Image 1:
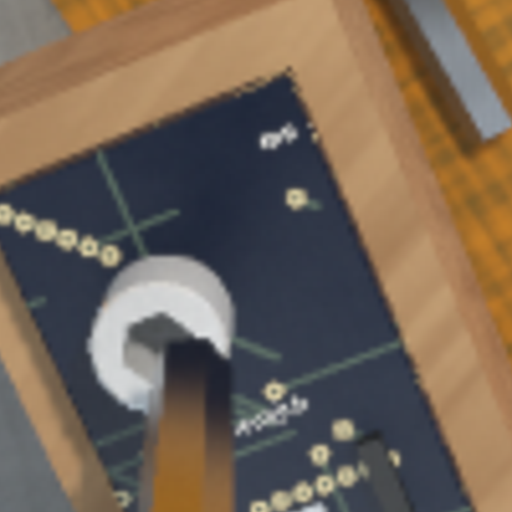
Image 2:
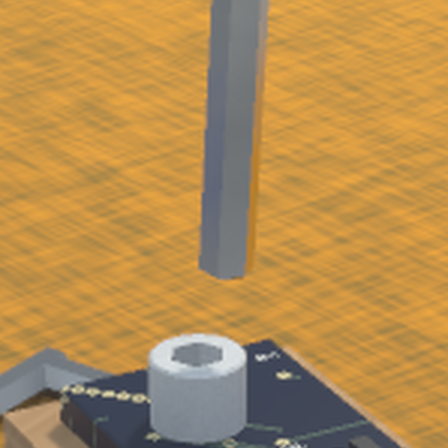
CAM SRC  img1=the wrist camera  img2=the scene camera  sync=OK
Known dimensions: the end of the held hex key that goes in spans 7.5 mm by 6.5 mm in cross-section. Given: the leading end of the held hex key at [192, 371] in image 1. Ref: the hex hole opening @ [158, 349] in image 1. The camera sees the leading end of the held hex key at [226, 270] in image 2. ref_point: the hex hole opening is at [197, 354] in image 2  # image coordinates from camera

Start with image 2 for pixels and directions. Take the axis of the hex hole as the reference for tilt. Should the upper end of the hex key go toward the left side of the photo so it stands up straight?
Yes
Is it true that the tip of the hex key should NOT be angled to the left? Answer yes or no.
yes
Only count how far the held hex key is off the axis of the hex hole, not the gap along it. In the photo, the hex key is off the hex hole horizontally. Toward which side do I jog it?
The left side
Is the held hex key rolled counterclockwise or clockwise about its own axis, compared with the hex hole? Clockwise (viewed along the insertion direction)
clockwise
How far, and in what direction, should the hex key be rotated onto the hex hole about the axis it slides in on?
16 degrees counterclockwise
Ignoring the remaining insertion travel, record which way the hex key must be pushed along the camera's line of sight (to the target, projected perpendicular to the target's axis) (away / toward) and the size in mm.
Toward, 1.9 mm
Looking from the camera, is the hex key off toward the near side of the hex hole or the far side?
Far side
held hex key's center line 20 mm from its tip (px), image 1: [188, 450]
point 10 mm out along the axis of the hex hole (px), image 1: [148, 383]
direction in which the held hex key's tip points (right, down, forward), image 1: [-0.06, -0.42, 0.91]
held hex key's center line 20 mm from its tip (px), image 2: [233, 130]
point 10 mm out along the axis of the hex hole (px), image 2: [196, 286]
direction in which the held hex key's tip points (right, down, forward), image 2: [0.00, 0.89, 0.46]
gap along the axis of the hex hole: 11.5 mm
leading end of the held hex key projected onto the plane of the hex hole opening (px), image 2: [226, 347]
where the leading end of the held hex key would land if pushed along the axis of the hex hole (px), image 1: [201, 333]
